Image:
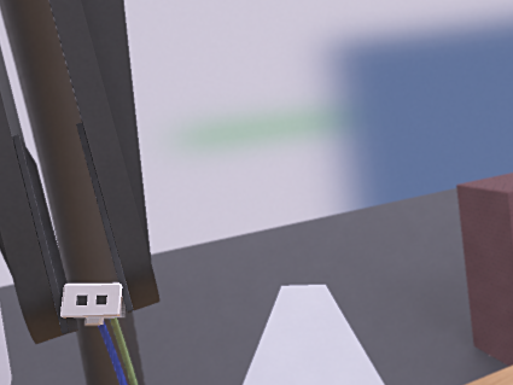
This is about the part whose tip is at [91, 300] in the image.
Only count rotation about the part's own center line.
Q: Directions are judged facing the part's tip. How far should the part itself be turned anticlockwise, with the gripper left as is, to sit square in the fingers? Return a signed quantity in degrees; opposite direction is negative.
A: 19
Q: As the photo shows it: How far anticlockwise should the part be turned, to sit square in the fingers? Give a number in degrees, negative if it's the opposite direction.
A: 19
